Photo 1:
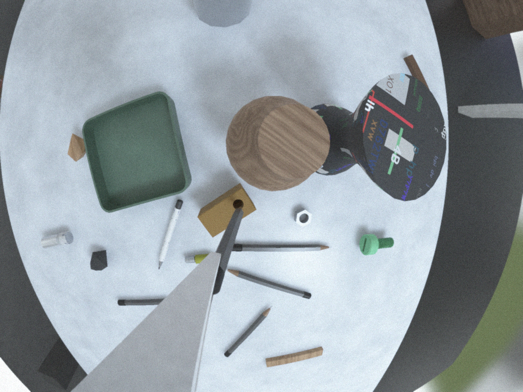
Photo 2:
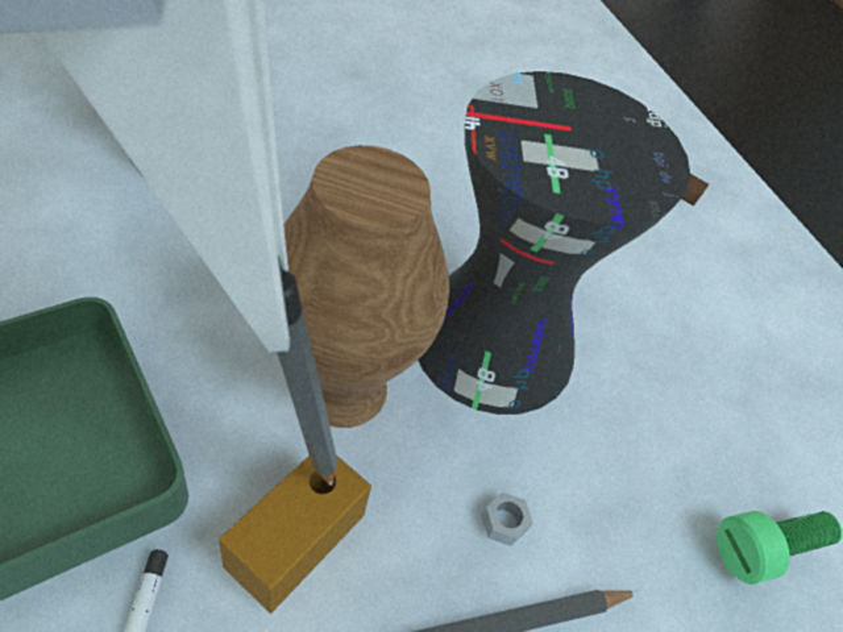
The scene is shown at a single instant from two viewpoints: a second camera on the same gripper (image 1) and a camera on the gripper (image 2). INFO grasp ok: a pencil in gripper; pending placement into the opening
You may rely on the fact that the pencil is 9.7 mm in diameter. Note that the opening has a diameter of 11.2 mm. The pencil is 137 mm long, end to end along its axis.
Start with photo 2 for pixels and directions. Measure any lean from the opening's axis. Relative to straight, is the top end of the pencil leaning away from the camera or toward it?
It leans 4 degrees toward the camera.
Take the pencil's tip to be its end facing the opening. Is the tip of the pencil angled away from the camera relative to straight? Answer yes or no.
yes
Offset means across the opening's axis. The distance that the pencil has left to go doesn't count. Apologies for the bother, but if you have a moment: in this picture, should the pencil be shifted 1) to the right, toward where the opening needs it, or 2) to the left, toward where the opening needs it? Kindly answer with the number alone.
2
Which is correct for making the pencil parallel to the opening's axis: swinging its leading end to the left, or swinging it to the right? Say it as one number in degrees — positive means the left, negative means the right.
9
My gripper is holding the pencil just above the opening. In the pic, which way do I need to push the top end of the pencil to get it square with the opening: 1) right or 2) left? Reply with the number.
1
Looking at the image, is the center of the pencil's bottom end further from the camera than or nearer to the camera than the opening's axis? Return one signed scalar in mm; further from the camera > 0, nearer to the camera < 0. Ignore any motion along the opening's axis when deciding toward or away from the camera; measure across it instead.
-1.2
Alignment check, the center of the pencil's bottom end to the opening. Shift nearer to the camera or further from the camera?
further
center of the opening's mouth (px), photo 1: (238, 204)
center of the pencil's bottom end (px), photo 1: (240, 206)
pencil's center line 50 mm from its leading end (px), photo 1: (234, 223)
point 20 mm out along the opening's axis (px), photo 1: (239, 209)
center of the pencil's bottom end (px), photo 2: (330, 483)
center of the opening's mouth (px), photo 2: (322, 481)
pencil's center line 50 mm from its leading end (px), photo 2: (316, 431)
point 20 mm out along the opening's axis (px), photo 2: (325, 459)
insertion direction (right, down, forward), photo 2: [-0.17, 0.61, 0.78]
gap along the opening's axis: 1.4 mm
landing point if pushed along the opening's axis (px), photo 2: (330, 485)
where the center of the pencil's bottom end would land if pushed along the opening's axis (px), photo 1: (240, 206)
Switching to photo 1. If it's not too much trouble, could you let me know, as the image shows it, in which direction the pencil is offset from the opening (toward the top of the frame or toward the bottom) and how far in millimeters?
Toward the bottom of the frame, 2.4 mm
